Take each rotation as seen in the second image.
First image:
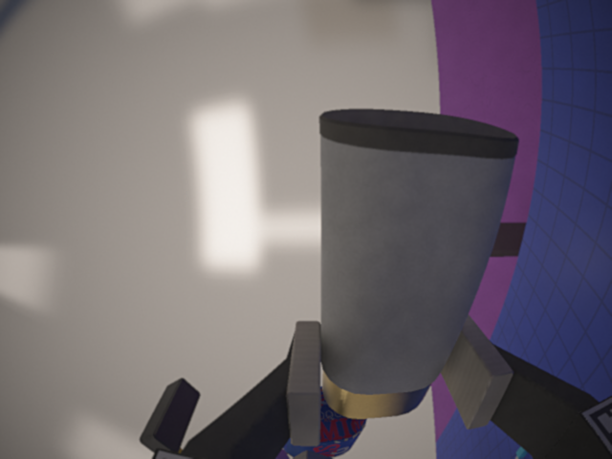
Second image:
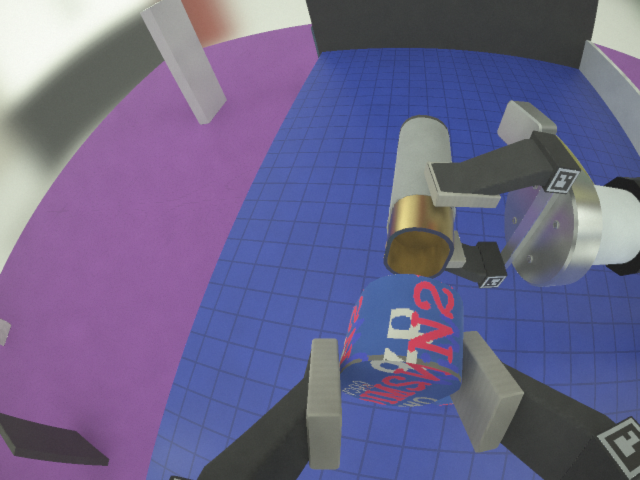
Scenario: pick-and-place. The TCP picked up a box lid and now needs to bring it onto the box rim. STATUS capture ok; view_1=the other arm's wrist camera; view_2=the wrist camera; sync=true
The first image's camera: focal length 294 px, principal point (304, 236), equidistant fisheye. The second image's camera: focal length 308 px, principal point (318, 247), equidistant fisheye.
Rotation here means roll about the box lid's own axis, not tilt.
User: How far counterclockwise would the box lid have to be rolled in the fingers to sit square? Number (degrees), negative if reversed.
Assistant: 12
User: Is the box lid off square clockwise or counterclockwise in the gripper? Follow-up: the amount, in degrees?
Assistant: clockwise, 12°
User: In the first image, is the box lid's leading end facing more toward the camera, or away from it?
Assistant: toward
